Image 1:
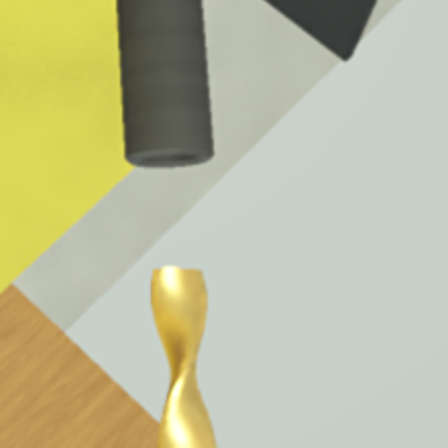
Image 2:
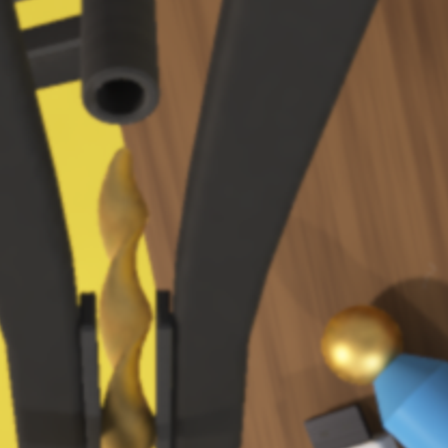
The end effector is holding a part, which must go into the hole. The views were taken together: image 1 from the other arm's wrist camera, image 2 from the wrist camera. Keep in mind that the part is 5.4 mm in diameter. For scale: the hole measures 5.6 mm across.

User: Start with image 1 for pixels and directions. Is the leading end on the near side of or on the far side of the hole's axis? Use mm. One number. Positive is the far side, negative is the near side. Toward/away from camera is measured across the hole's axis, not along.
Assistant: 0.0
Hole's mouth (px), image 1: (169, 160)
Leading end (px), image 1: (177, 269)
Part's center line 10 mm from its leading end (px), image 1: (183, 380)
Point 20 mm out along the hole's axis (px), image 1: (184, 376)
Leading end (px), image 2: (122, 165)
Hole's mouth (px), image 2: (120, 99)
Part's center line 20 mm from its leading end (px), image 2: (125, 311)
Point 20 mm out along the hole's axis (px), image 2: (123, 232)
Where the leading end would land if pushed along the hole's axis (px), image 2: (120, 99)
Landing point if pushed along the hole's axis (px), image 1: (170, 161)
